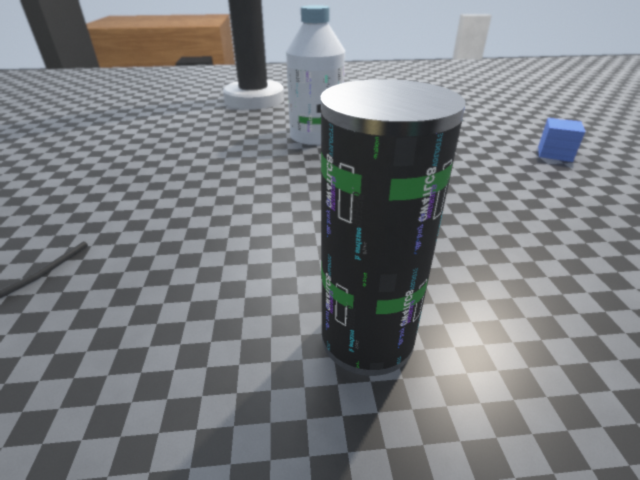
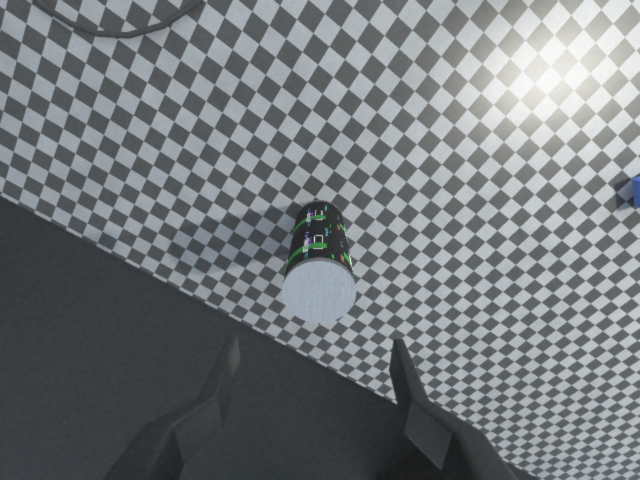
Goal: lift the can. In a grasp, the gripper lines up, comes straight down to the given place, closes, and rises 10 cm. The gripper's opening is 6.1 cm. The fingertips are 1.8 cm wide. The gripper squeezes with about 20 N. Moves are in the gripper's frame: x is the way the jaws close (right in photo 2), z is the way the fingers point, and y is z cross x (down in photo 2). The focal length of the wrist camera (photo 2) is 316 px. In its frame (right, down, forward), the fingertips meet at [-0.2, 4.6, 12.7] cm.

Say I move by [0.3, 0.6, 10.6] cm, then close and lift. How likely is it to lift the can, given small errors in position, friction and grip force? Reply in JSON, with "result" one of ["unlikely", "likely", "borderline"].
{"result": "unlikely"}

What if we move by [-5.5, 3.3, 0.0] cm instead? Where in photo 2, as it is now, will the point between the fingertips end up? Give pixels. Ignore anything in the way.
[190, 407]

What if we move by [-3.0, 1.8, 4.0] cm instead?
[260, 321]
